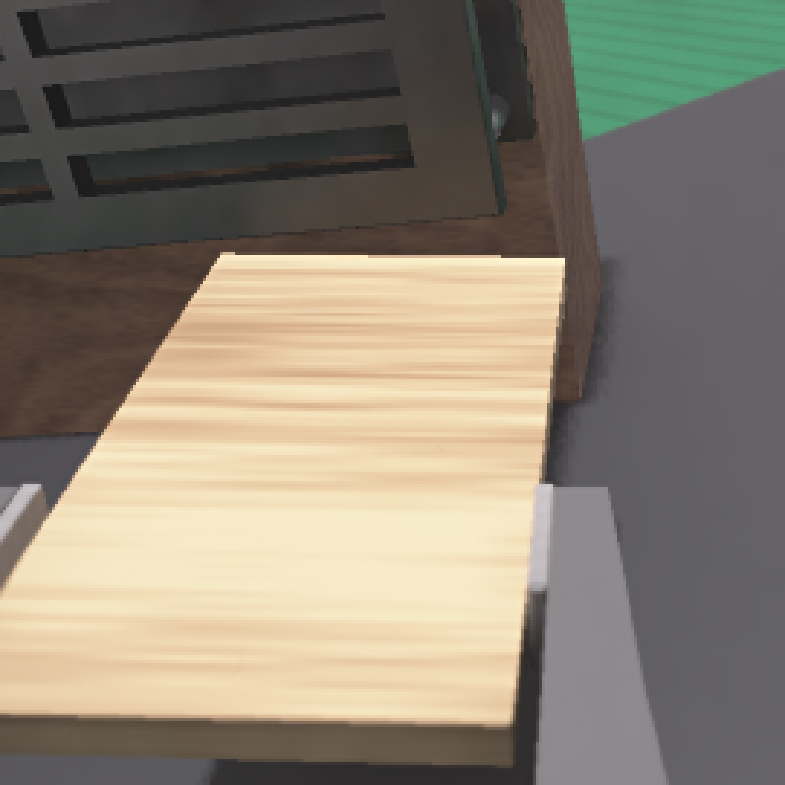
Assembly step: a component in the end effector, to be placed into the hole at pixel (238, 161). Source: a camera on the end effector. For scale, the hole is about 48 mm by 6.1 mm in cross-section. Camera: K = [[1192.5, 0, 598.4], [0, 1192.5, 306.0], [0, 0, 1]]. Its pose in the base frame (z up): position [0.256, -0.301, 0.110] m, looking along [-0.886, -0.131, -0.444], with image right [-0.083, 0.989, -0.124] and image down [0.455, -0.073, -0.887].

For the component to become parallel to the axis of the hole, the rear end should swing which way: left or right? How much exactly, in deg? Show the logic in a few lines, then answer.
Tip at (394, 271)
50 mm back along its center line: (306, 506)
If it were straight, that would be at (276, 486)
The difference has a component of 26.5 px right
At about 9.76 px/mm, that's 26.5 / 9.76 = 2.7 mm
Its rear end leans asin(2.7 / 50) = 3° that way, so its tip points left
So: Left, 3 deg
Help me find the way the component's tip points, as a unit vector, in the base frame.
[-1.00, -0.05, 0.05]
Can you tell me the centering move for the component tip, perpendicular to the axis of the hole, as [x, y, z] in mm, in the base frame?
[0.0, -18.8, 16.9]
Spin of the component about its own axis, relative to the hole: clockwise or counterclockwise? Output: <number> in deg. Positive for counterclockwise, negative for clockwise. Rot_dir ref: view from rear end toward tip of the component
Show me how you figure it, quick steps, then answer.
Across its tip, its midline runs from (224, 269) to (565, 273)
Matched to the hole, that would run from (229, 288) to (563, 254)
So it's rolled about 7° clockwise
So: -7
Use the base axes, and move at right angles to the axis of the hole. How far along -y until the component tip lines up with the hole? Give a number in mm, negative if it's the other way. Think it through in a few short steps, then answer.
Move right ≈ -20.7 mm, along [0.00, 0.99, -0.12]
Move toward the bottom of the picture ≈ -14.4 mm, along [0.00, -0.12, -0.99]
y: -20.7 × 0.99 + -14.4 × -0.12 = -18.8 mm
So: 18.8
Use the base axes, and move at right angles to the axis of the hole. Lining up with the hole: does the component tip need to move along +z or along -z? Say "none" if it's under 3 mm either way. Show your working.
Move right ≈ -20.7 mm, along [0.00, 0.99, -0.12]
Move toward the bottom of the picture ≈ -14.4 mm, along [0.00, -0.12, -0.99]
z: -20.7 × -0.12 + -14.4 × -0.99 = 16.7 mm
So: +z
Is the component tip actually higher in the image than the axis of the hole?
No
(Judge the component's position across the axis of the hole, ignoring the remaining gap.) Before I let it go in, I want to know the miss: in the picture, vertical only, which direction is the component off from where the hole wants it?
Down
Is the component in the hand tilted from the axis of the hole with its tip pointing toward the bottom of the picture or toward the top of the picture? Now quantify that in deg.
Up, 3 deg
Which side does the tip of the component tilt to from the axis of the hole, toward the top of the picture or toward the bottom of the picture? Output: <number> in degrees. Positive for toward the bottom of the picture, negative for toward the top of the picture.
-3
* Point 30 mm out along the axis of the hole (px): (144, 254)
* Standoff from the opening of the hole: 2.4 mm
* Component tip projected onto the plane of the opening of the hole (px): (398, 264)
